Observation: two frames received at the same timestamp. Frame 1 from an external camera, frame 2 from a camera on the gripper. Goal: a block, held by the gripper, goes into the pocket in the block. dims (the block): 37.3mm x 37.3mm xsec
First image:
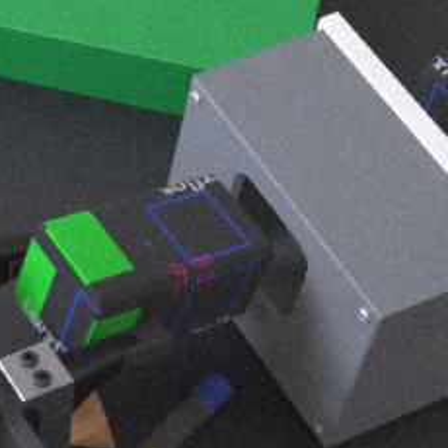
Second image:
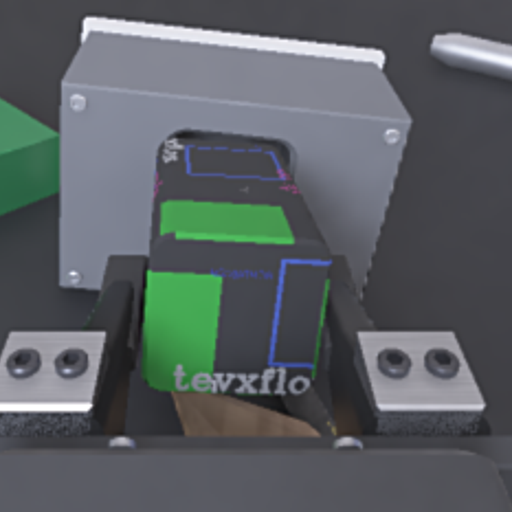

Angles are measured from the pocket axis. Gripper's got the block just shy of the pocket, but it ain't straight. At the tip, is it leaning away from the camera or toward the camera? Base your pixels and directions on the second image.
Away
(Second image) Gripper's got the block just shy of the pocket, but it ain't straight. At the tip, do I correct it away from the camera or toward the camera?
Toward
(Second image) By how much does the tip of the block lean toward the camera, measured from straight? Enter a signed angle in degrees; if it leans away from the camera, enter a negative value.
-11°
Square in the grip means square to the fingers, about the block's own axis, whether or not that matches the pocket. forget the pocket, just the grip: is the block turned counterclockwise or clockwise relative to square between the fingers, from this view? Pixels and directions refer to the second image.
clockwise
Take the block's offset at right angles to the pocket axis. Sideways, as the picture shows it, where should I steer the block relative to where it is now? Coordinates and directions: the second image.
Further right
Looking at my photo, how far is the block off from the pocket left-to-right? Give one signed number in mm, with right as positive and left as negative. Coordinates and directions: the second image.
-3 mm
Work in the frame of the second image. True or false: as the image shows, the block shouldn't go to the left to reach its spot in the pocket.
True
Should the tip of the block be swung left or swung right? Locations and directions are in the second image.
It should be swung right.
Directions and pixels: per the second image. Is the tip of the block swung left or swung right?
It's swung left.
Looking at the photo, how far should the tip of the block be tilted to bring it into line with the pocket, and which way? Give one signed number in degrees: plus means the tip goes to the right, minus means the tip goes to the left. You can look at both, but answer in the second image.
4°
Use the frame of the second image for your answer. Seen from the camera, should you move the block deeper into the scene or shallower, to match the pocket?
Deeper
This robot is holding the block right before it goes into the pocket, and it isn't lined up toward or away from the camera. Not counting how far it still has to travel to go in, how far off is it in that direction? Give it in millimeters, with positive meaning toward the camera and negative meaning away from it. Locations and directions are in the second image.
+5 mm
